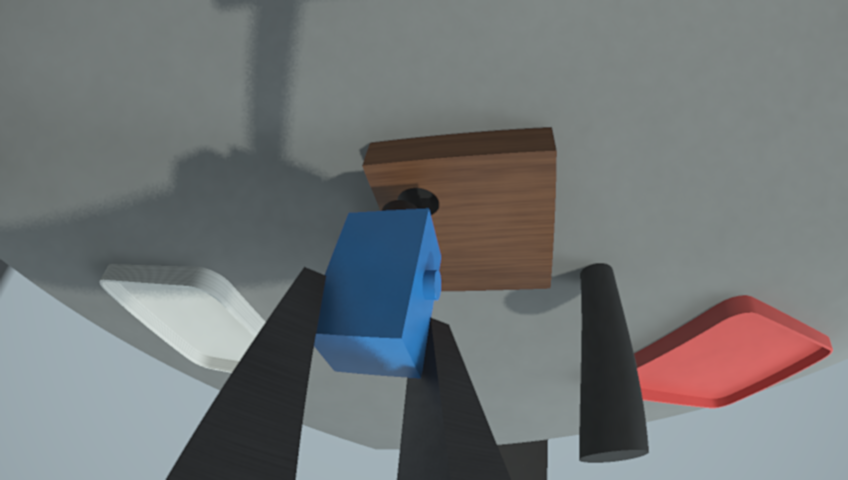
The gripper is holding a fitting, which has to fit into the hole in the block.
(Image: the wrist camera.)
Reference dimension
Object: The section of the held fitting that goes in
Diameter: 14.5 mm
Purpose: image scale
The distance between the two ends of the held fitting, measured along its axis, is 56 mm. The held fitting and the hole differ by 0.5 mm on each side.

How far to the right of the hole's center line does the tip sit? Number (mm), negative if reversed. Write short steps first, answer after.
Tip at (401, 214), hole at (418, 203)
Gap along the axis ≈ 6.3 mm
Pushed straight in, it lands at (404, 201)
Its miss has a component of 14.0 px to the left
Scale that way ≈ 2.77 px/mm
Offset = 14.0 / 2.77 = 5.1 mm
Answer: -5.1
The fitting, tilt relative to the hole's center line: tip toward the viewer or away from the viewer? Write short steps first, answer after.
If it were straight, the fitting would be seen about 49° from end-on
It's seen about 45° from end-on
Its rear end leans 49 - 45 = 4° toward the viewer, so its tip points away from the viewer
Answer: away
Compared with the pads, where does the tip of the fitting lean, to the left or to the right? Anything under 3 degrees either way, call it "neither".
right
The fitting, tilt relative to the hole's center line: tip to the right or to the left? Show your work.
Tip at (401, 214)
50 mm back along its center line: (368, 338)
If it were straight, that would be at (376, 345)
The difference has a component of 8.2 px to the left
At about 3.57 px/mm, that's 8.2 / 3.57 = 2.3 mm
Its rear end leans asin(2.3 / 50) = 3° that way, so its tip points to the right
Answer: right
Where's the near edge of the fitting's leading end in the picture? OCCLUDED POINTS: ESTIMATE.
(404, 200)
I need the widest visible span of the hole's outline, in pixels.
43 px
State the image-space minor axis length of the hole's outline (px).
29 px
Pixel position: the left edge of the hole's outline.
(397, 199)
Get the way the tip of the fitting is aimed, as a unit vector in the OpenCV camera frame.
[0.15, -0.73, 0.67]
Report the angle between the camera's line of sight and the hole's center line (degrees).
47 degrees
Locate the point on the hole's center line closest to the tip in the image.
(416, 215)
